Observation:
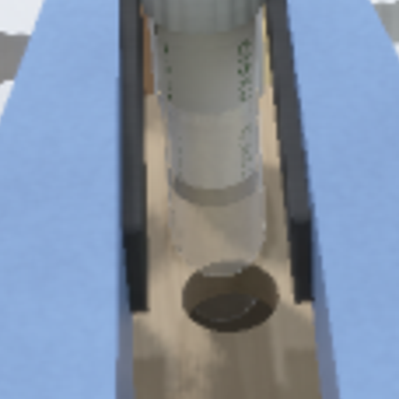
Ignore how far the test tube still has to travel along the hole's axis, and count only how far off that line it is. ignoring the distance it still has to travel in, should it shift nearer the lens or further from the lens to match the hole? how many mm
further from the lens, 0.9 mm

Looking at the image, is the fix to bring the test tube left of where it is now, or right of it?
The fix is to bring it right.

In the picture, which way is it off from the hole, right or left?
left

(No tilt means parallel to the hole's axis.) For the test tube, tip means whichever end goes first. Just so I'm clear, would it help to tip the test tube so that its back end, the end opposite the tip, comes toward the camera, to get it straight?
Yes

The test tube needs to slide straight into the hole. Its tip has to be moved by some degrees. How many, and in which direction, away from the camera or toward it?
2.2 degrees, away from the camera.
